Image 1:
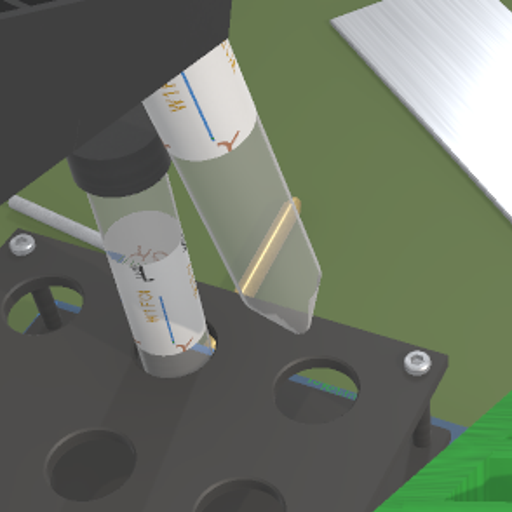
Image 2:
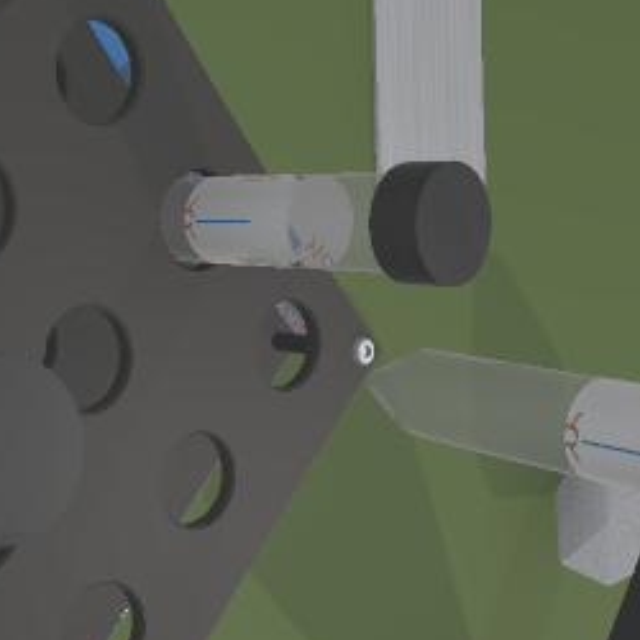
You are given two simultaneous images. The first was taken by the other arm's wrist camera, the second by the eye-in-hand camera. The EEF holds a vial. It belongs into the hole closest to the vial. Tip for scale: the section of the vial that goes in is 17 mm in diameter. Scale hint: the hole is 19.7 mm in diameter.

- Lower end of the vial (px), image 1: [300, 325]
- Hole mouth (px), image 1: [315, 389]
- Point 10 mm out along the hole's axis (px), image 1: [310, 360]
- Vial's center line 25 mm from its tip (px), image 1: [266, 249]
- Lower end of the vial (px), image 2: [374, 380]
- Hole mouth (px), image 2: [288, 344]
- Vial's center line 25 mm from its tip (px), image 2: [458, 399]
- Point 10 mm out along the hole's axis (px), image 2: [320, 348]
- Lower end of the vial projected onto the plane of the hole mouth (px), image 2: [282, 367]
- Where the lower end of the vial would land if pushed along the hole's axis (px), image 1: [314, 406]
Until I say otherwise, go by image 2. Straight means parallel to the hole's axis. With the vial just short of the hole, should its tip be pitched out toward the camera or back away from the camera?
Out toward the camera
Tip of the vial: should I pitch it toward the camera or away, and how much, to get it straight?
Toward, 10°
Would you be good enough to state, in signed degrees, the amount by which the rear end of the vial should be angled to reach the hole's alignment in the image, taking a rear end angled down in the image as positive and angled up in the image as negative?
-3°
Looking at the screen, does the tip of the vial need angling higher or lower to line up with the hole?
Lower
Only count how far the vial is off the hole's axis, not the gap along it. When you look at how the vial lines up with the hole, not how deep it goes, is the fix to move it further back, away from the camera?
Yes
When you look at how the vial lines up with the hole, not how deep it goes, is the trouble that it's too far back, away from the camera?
No
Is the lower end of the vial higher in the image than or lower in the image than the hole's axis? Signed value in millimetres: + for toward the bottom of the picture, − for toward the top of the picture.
5
